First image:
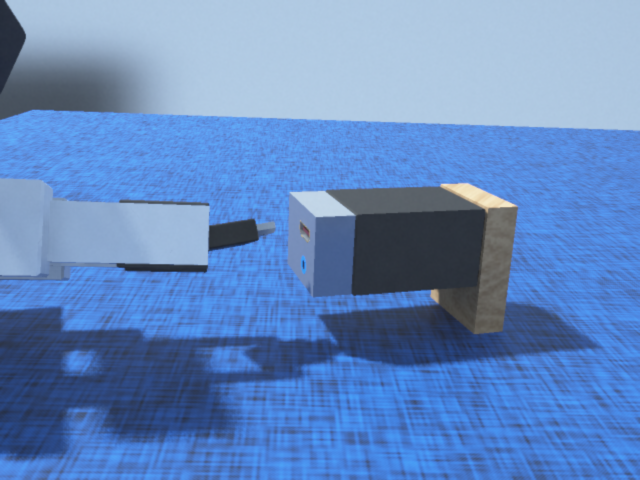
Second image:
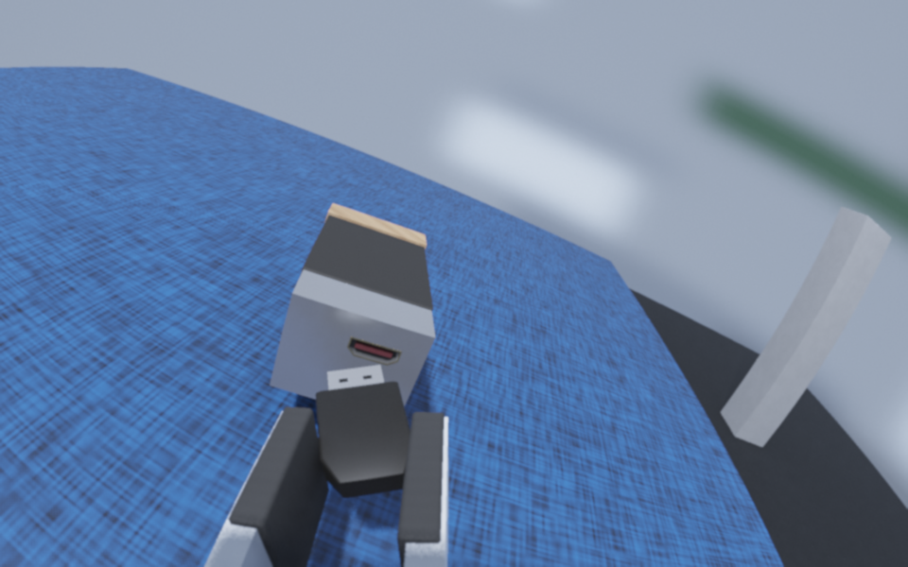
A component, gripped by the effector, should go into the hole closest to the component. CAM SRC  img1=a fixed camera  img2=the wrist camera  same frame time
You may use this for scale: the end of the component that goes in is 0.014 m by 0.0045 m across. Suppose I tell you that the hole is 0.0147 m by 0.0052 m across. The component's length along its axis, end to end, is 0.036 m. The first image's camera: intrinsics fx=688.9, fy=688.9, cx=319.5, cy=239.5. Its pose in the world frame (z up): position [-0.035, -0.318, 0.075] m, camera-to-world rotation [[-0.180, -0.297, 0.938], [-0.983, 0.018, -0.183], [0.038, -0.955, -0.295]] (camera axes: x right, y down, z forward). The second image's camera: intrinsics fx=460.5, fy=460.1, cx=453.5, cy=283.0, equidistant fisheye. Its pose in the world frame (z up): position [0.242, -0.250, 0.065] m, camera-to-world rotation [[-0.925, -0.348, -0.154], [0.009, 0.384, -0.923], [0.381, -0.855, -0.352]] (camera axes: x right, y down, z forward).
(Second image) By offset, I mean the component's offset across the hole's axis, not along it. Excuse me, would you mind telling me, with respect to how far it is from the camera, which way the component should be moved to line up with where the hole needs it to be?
Farther from the camera

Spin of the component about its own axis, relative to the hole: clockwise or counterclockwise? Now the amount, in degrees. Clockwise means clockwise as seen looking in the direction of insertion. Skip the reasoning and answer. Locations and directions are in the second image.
22.2 deg counterclockwise

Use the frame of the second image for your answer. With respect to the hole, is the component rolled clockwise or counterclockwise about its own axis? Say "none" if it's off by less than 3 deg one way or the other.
counterclockwise

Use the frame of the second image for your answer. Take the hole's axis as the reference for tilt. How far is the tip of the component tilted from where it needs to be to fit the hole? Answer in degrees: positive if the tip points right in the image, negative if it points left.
-10.2°

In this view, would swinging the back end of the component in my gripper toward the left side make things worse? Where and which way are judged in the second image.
No

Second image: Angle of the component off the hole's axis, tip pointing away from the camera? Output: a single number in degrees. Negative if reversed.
-5.6

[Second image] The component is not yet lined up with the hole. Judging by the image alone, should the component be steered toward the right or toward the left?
Toward the right

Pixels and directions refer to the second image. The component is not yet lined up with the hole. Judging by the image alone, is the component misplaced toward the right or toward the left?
Toward the left
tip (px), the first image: (269, 228)
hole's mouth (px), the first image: (304, 232)
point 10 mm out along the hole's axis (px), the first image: (281, 233)
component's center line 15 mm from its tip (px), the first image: (235, 234)
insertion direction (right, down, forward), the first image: [0.96, -0.05, 0.28]
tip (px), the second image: (354, 374)
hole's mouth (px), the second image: (373, 352)
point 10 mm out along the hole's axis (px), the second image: (371, 372)
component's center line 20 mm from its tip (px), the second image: (363, 431)
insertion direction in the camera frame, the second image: [-0.11, -0.42, 0.90]
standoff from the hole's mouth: 0.0139 m
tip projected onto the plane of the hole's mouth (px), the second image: (358, 345)
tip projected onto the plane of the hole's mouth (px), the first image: (301, 227)

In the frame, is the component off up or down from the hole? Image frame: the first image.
up

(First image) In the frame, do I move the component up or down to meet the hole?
down

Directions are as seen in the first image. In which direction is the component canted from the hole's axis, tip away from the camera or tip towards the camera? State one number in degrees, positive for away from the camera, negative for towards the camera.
9.7

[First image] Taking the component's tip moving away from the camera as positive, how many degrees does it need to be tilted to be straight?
-9.7°
